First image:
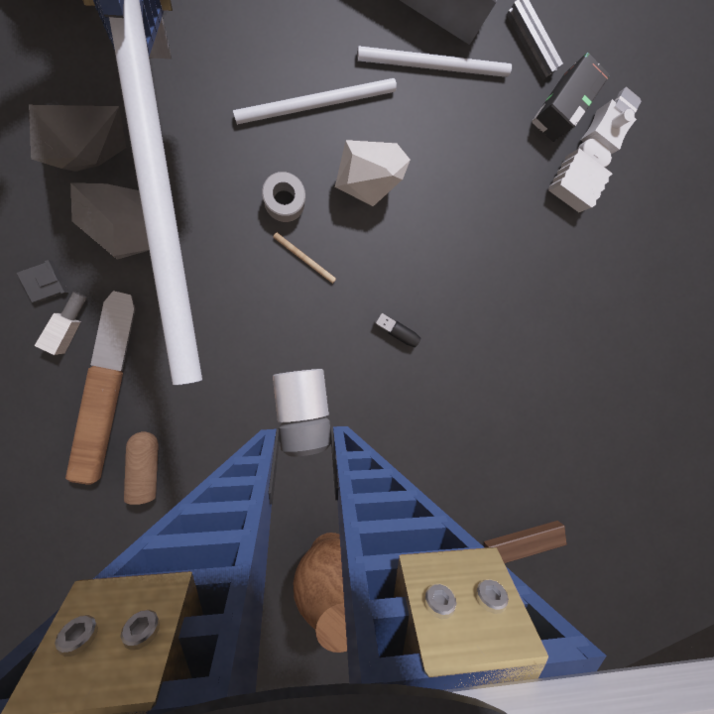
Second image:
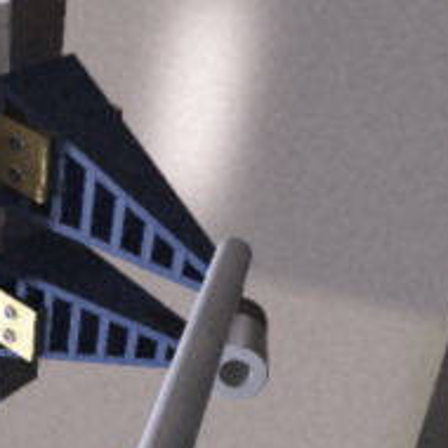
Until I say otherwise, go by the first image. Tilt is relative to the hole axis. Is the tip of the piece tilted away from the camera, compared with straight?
Yes
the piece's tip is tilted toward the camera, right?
no
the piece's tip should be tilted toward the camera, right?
yes
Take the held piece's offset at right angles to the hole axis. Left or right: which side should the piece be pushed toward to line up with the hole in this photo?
right
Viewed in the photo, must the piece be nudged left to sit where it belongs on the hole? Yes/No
No
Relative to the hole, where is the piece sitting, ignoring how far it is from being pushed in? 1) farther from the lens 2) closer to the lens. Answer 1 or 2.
2
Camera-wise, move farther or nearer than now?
Farther
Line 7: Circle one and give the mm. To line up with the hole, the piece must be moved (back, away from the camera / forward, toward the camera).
Back, away from the camera, 1 mm
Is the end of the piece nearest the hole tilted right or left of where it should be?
right
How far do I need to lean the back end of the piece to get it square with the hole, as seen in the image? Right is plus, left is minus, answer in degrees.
3°
